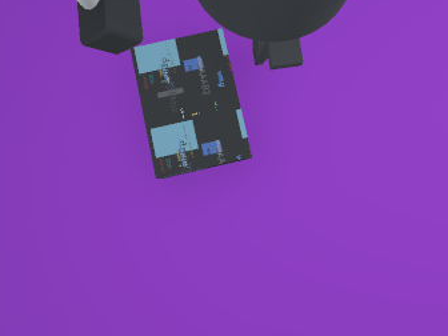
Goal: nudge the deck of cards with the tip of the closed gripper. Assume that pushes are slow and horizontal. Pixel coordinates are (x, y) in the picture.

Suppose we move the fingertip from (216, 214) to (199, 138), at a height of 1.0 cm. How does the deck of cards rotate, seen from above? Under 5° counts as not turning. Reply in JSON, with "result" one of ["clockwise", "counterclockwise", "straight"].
{"result": "straight"}
